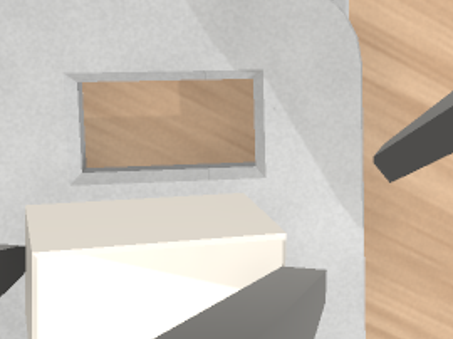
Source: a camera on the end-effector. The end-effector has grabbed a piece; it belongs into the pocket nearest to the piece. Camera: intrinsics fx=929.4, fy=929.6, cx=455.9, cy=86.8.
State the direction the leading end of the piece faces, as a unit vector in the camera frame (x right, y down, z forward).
[-0.45, -0.13, 0.89]
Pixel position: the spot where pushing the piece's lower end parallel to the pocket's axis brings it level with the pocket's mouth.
(172, 181)
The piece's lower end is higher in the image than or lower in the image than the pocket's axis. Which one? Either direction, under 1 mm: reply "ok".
lower
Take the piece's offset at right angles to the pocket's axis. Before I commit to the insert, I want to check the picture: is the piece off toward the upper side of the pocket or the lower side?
It's off toward the lower side in the picture.
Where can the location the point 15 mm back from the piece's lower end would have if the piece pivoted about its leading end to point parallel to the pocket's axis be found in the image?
(120, 284)
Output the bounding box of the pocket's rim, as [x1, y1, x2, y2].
[74, 79, 255, 175]
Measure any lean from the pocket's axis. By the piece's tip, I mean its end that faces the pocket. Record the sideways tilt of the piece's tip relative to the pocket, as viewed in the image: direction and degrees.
Left, 15.9°
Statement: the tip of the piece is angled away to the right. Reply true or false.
false
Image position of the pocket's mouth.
(167, 127)
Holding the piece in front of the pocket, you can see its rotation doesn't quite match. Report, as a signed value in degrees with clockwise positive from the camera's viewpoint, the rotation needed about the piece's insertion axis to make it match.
-3.0 degrees
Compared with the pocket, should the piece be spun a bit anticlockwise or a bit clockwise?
anticlockwise
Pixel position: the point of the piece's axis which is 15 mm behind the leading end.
(155, 281)
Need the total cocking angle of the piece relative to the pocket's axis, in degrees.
15.9
